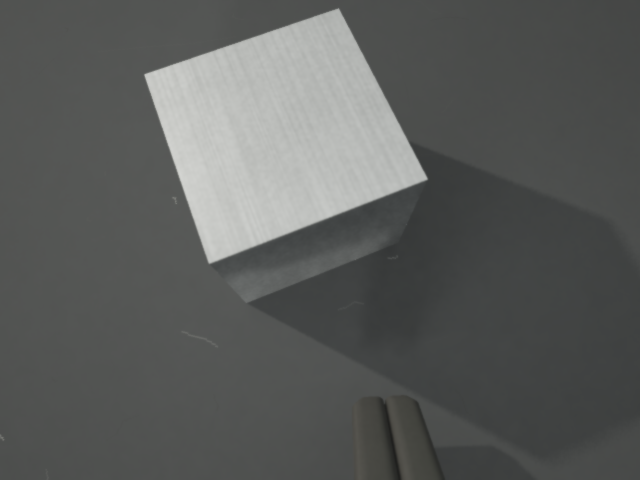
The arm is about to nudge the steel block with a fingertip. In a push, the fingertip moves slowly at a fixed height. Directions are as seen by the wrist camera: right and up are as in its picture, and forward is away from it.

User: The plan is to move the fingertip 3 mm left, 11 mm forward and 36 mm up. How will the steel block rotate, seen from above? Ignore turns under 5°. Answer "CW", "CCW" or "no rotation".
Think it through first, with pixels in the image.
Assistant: The push goes from (384, 405) to (360, 214).
In the image, it goes mostly up.
The center of mass is at (288, 169). Projected to the push's height, it's at (291, 186).
The push's line passes right of the center of mass.
Pushing up, right of the center of mass, turns it counterclockwise.
Answer: CCW

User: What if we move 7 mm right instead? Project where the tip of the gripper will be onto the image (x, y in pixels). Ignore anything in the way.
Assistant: (422, 405)
